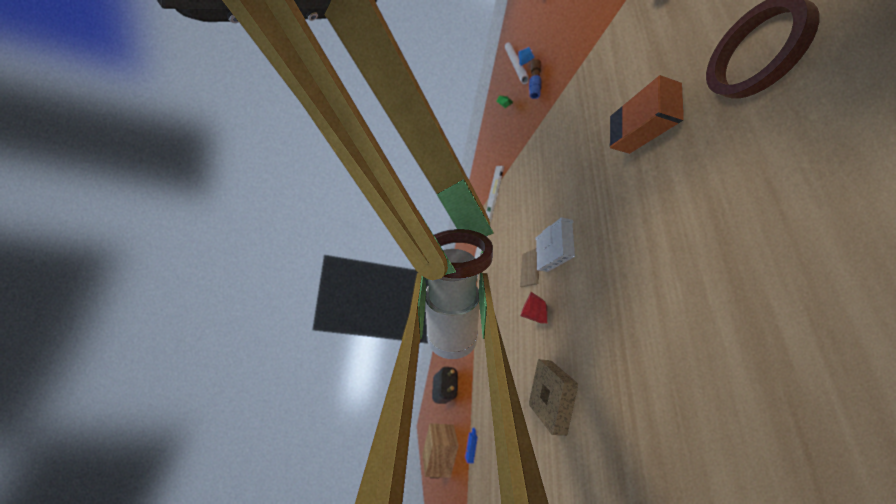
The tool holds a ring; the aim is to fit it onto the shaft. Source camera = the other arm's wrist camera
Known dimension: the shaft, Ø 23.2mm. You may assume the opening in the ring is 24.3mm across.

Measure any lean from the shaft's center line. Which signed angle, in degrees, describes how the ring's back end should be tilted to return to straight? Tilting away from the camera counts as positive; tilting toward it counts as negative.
-4°
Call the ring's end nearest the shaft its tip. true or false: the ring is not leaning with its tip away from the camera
true
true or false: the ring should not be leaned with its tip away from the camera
false
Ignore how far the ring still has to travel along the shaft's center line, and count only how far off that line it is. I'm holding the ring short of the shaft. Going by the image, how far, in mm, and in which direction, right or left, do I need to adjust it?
2.5 mm, left
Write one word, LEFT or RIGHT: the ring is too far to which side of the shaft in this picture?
RIGHT
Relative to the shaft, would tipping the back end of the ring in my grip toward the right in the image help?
Yes
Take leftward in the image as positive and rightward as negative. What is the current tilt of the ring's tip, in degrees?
-2°
